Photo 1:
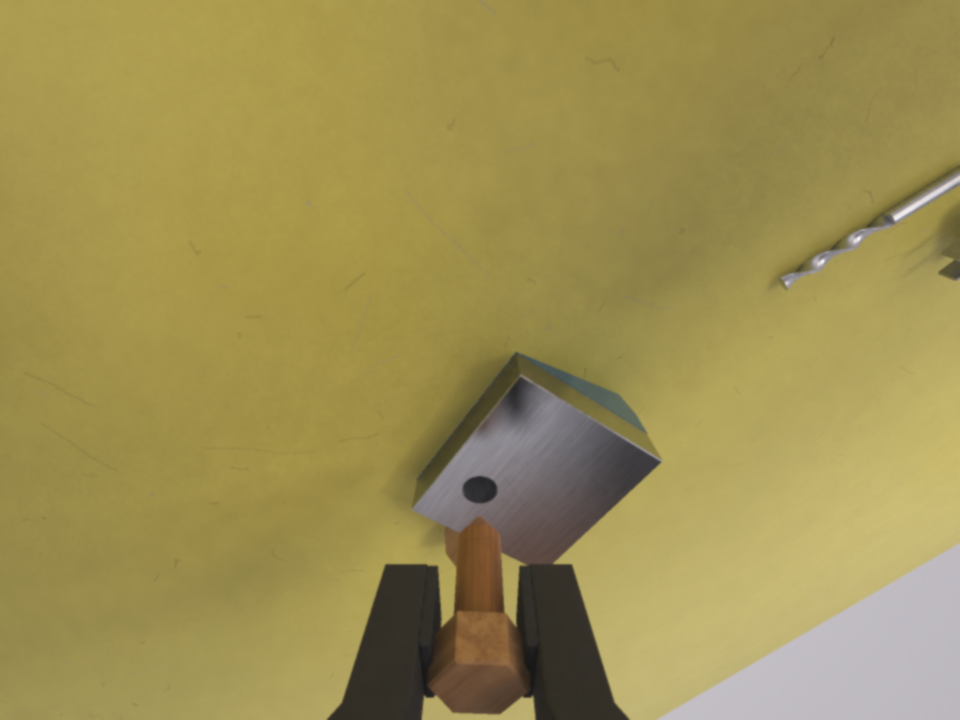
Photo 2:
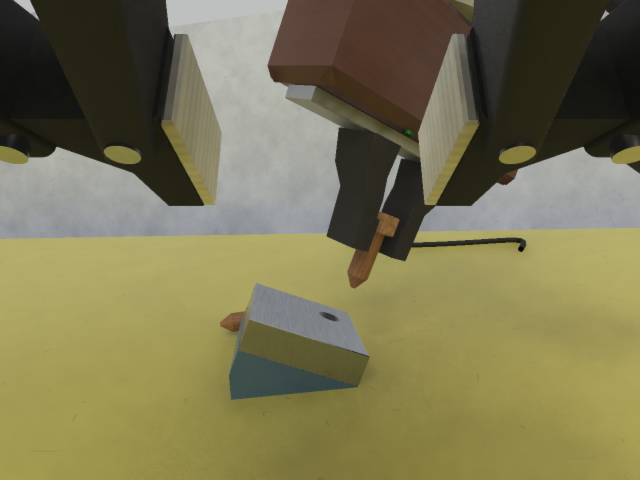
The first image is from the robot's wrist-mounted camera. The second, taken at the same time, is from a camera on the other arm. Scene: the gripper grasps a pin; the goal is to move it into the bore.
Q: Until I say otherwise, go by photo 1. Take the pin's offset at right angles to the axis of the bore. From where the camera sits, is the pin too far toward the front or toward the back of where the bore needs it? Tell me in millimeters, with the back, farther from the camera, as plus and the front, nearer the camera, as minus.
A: -8 mm
